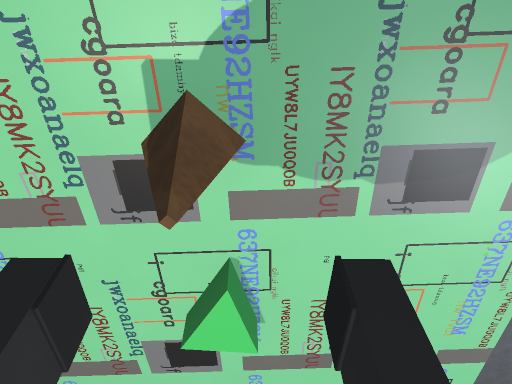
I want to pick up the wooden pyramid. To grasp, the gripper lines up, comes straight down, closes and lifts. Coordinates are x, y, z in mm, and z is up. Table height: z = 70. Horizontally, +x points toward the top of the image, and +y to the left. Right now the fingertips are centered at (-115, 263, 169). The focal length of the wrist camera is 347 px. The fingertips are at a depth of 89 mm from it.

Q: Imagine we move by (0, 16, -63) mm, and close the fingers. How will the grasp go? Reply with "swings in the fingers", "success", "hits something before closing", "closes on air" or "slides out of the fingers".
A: success

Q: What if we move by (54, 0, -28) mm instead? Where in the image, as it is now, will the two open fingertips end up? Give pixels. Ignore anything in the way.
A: (67, 40) and (329, 46)
